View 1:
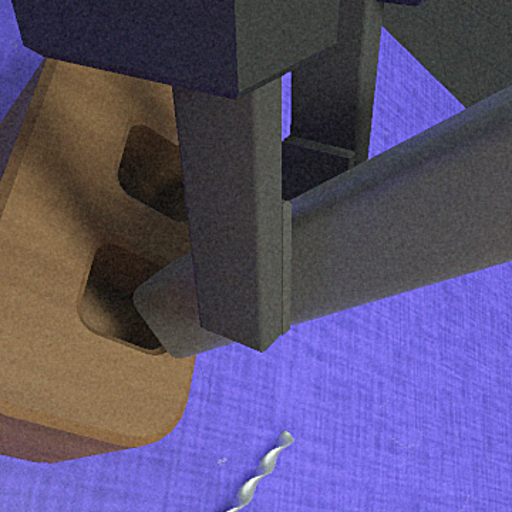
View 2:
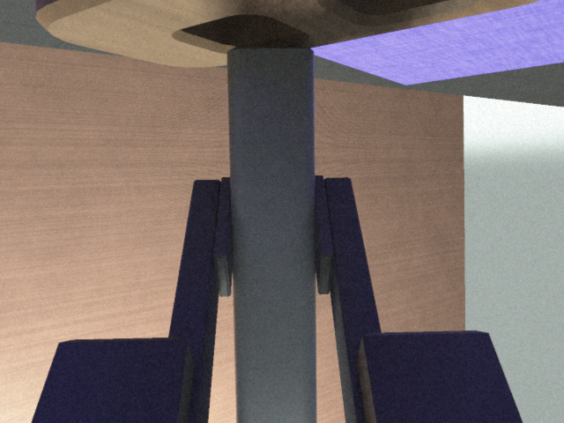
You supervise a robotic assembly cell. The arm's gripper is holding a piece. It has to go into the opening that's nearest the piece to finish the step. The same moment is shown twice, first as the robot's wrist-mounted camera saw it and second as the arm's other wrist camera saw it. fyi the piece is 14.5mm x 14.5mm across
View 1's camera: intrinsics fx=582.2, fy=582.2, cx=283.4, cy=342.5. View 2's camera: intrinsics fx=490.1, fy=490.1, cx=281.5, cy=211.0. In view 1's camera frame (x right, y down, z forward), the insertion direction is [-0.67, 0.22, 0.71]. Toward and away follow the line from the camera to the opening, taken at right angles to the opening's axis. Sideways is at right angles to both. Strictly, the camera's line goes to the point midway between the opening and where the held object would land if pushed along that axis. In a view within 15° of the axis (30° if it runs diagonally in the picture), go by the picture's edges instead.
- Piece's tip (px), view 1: (179, 308)
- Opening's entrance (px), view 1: (135, 294)
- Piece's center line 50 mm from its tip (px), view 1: (417, 211)
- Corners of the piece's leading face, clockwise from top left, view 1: (125, 295), (181, 254), (225, 320), (176, 365)
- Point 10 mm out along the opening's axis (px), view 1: (166, 277)
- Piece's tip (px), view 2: (270, 56)
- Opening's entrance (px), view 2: (241, 37)
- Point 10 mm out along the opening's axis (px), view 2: (244, 99)
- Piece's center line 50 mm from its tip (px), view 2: (275, 332)
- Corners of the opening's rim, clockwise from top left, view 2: (169, 35), (251, 13), (309, 38), (234, 54)
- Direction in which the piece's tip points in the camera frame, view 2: [-0.01, -0.99, -0.10]
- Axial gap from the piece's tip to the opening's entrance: 1.7 mm
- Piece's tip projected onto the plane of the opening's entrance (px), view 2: (270, 46)
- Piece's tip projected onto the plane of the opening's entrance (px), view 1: (173, 311)

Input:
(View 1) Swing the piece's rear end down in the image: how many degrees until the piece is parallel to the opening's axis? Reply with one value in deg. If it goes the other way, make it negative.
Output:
-2

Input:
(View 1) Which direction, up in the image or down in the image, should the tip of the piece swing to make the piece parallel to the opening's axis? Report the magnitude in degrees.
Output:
Down, 2°

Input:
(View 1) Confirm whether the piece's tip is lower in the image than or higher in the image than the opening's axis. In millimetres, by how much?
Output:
Lower, 5.6 mm

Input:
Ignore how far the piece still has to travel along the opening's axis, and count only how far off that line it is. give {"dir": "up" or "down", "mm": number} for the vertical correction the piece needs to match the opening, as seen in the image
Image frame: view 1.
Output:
{"dir": "up", "mm": 5.6}

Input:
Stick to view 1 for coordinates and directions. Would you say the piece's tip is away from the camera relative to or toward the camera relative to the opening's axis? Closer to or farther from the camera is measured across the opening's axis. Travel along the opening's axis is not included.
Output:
Away

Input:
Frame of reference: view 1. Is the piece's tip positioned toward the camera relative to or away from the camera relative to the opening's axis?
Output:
Away

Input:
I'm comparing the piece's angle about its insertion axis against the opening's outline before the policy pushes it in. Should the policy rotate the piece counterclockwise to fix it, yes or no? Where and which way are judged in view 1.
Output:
Yes.

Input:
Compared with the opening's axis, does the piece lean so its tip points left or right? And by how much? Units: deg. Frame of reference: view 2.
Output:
Right, 1°
